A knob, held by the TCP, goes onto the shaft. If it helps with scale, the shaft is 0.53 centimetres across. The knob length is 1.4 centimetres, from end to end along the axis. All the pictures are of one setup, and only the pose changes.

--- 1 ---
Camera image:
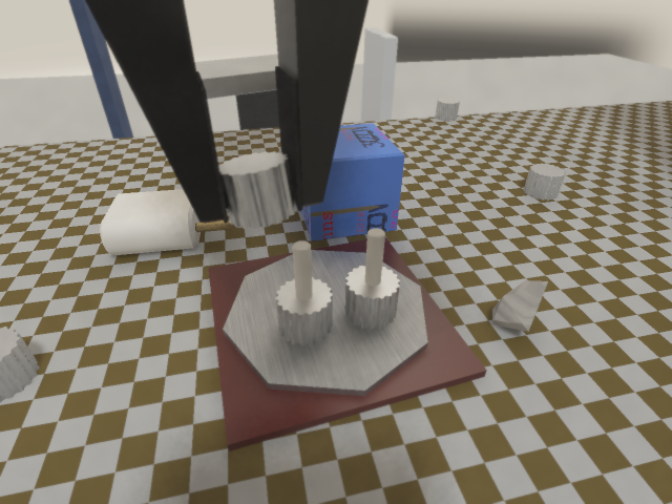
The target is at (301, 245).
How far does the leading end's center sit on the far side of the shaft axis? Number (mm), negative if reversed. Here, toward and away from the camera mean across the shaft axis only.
-1.8

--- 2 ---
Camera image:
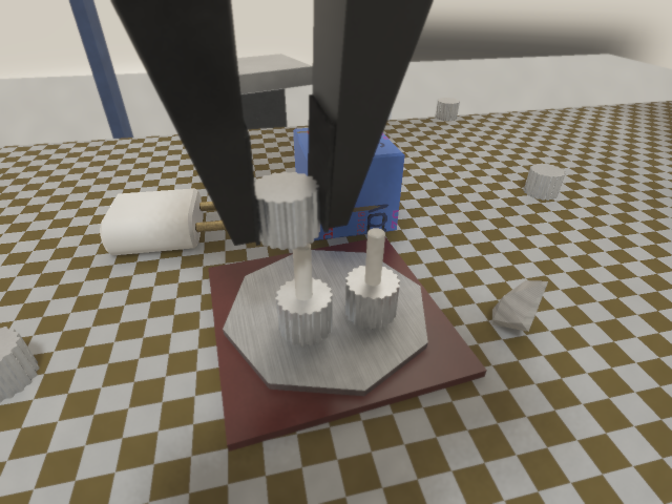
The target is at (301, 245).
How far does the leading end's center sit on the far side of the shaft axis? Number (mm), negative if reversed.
-0.9

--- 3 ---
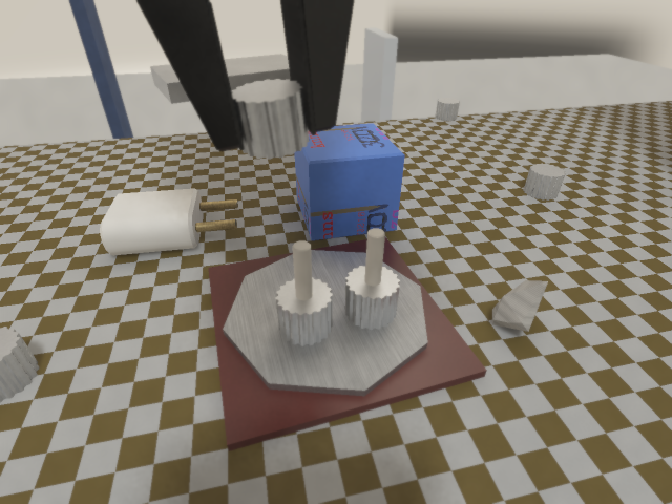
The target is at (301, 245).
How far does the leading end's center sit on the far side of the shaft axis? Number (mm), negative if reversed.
8.4

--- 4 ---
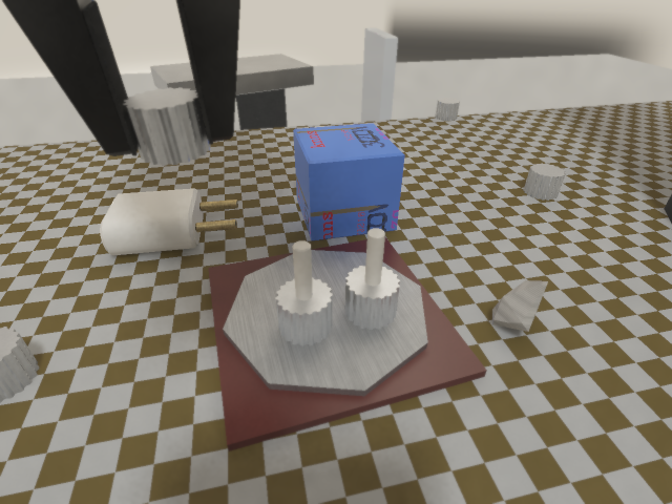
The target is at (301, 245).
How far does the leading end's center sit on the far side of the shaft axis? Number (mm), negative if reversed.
15.3

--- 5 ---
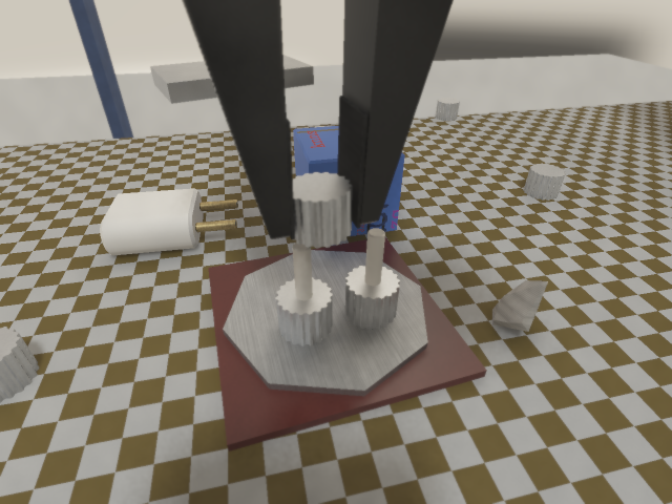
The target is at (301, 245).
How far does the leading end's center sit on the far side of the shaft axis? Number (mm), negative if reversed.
0.8

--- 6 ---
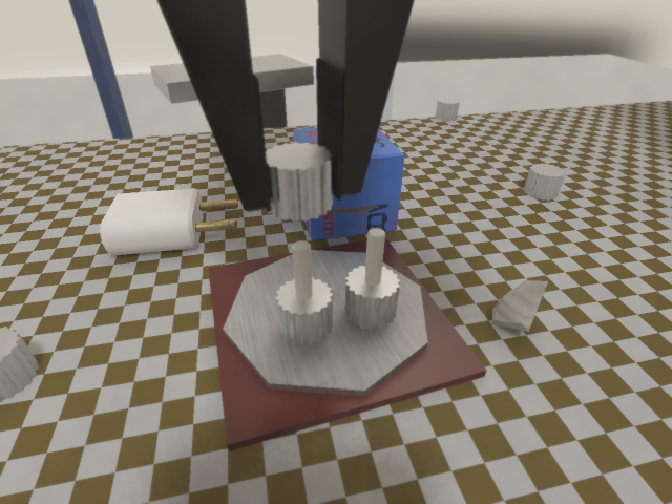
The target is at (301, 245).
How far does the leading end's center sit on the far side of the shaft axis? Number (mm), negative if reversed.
0.0

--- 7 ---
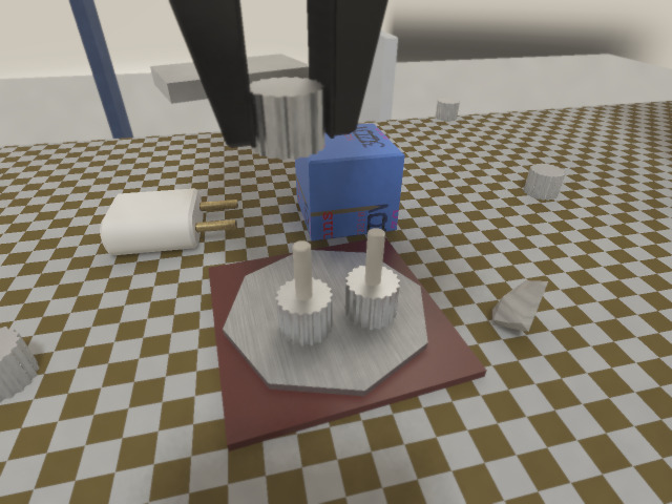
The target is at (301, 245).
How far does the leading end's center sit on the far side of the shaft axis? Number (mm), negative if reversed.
0.0

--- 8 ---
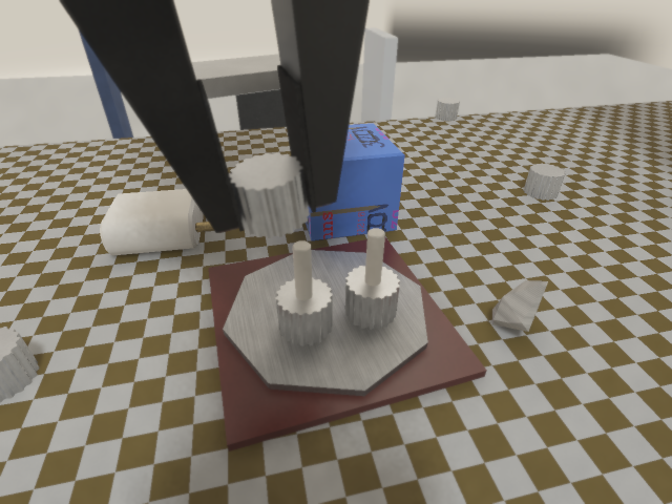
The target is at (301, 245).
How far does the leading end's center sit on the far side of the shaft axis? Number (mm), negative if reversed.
-3.4
